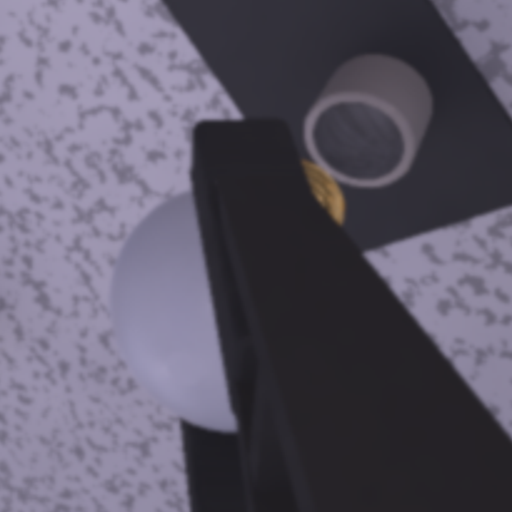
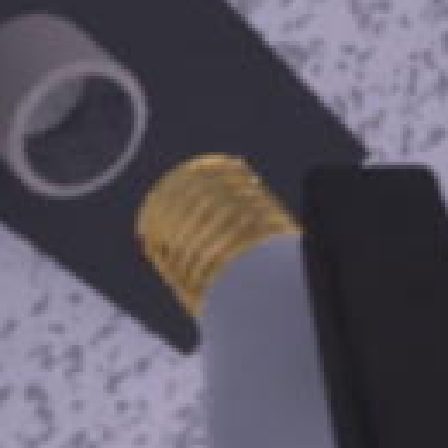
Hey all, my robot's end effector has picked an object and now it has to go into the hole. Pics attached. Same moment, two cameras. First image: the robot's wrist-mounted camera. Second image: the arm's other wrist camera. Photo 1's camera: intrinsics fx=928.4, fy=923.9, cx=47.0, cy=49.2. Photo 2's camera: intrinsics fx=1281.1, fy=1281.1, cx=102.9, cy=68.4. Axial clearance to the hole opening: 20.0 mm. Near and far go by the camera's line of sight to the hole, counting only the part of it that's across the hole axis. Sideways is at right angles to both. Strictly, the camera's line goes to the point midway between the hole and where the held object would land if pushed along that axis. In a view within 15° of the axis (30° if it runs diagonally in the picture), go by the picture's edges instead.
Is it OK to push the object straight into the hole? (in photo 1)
No. Tilt the object's back end 8° farther from the camera, pivoting on its leading end. Move the object 4 mm right and 1 mm closer to the camera. Then guide it straight in.
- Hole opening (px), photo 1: (357, 141)
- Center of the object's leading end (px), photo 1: (298, 199)
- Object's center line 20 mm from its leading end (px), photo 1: (256, 261)
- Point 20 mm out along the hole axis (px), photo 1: (323, 206)
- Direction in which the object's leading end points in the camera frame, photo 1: [0.49, -0.27, 0.83]
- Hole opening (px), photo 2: (80, 131)
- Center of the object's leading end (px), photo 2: (193, 205)
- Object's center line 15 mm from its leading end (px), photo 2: (269, 299)
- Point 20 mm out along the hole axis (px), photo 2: (162, 215)
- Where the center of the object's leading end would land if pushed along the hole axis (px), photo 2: (108, 123)
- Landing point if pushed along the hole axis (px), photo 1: (334, 135)
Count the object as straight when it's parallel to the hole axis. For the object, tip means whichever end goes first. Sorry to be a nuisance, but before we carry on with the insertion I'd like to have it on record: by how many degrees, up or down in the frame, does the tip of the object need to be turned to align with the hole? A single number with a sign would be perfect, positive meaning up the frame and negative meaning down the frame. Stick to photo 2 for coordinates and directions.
-5°
